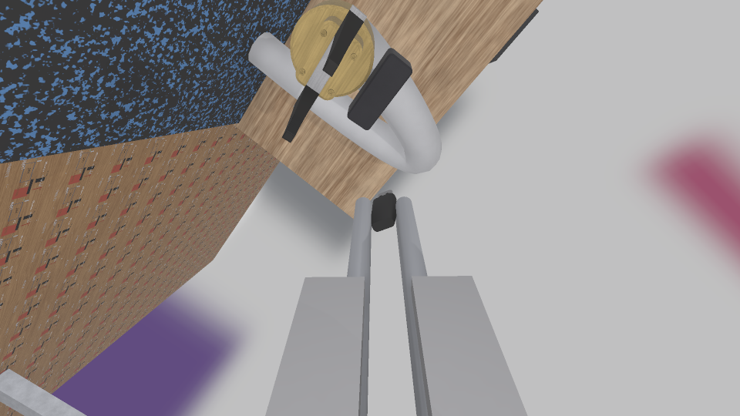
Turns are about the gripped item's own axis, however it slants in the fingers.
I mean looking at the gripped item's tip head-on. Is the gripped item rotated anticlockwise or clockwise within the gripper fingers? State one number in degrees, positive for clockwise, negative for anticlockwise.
+25
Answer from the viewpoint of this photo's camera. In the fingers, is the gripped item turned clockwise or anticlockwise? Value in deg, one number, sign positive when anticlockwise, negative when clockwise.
+25
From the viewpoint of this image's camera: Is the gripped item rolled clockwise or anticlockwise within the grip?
Anticlockwise
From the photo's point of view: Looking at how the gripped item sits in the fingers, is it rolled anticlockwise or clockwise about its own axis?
Anticlockwise
